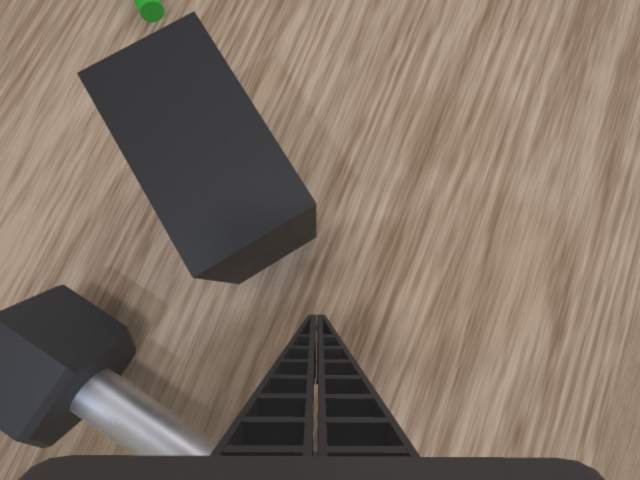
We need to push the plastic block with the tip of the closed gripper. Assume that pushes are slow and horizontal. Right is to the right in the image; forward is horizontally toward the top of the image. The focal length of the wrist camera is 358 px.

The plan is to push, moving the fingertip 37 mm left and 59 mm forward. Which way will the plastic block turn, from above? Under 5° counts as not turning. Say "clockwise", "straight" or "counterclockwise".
straight

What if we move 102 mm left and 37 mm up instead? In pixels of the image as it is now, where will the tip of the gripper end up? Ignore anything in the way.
[19, 344]

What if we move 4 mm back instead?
[316, 342]
